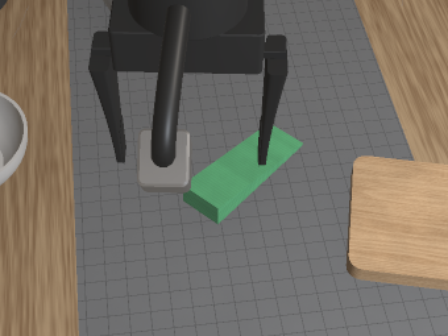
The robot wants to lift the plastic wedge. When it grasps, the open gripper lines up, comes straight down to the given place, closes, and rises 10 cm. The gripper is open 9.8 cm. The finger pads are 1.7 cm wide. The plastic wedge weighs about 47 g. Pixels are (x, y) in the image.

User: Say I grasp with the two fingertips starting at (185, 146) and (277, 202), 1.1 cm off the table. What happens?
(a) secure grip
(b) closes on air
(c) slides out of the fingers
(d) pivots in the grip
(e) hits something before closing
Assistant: a
